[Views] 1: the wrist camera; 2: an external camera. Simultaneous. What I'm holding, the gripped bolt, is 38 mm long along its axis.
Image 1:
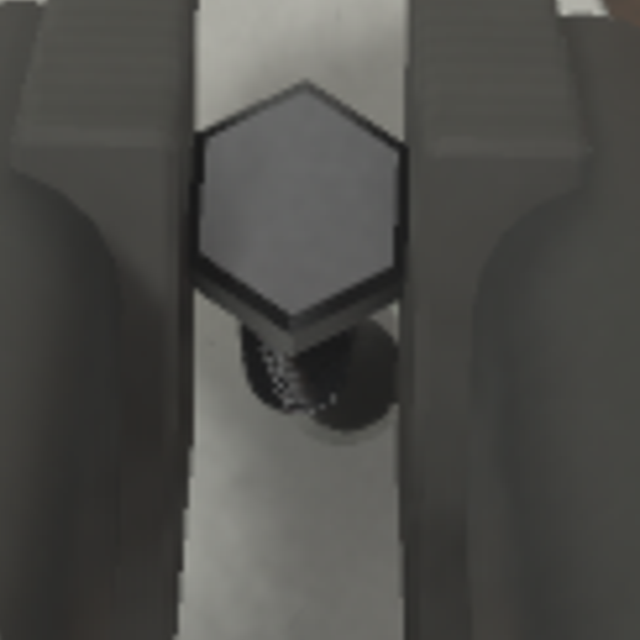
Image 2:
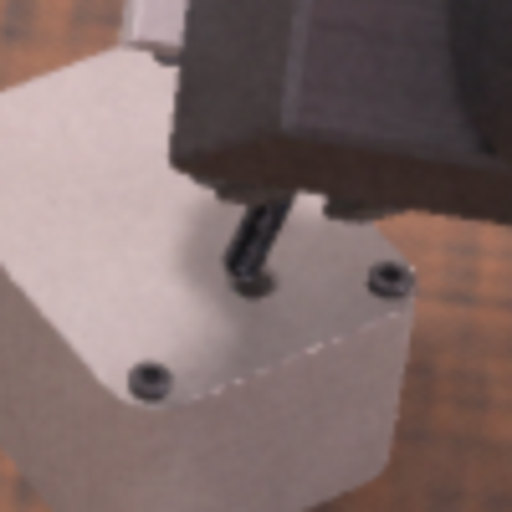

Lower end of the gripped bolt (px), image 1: (295, 360)
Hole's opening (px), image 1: (344, 369)
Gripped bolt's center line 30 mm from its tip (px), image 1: (298, 240)
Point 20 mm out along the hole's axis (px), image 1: (253, 292)
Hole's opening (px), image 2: (252, 279)
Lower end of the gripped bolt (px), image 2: (240, 266)
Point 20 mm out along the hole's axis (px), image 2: (266, 180)
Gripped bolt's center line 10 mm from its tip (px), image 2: (263, 218)
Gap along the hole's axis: 2.8 mm
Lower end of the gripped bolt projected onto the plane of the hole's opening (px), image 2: (238, 280)
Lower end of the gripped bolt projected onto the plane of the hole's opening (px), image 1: (307, 369)
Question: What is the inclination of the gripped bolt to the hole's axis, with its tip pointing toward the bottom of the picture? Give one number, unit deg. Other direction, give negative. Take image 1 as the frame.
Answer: -1
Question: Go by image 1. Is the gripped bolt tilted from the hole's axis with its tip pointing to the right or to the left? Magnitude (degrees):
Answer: Left, 14 degrees
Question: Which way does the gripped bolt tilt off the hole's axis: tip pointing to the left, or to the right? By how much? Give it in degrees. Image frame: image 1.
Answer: Left, 14 degrees
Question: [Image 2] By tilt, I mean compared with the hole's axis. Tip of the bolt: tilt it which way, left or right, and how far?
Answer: 14° to the right
